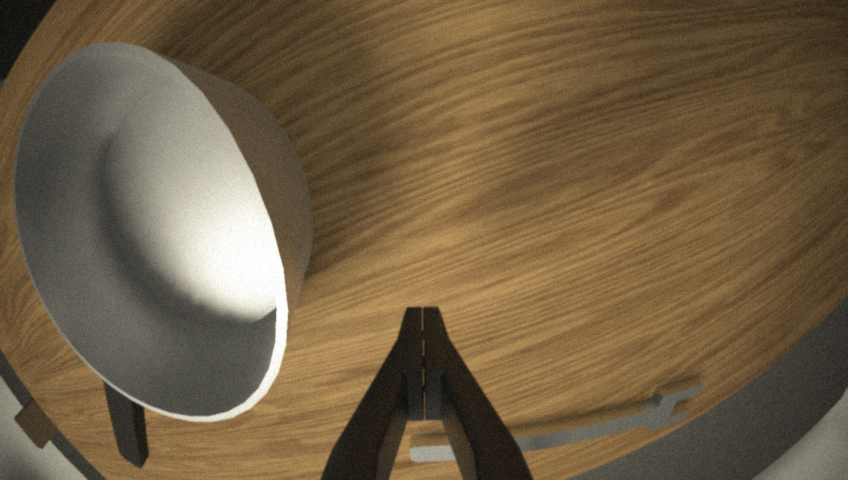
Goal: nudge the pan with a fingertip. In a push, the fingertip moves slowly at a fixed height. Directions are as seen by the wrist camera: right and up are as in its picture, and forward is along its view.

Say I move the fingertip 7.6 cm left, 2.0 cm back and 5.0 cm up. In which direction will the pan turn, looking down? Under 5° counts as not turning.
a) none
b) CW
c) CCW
c

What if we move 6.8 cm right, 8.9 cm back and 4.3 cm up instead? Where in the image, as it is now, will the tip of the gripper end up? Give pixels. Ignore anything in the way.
[801, 183]

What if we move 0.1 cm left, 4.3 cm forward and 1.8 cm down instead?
[421, 343]
